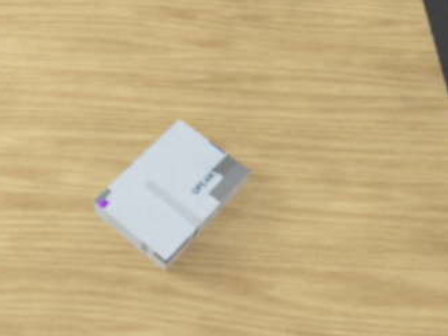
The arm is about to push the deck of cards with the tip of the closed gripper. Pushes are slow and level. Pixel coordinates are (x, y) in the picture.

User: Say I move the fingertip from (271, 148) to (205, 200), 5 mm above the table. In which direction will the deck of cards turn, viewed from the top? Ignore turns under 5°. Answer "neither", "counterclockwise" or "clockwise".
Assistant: clockwise
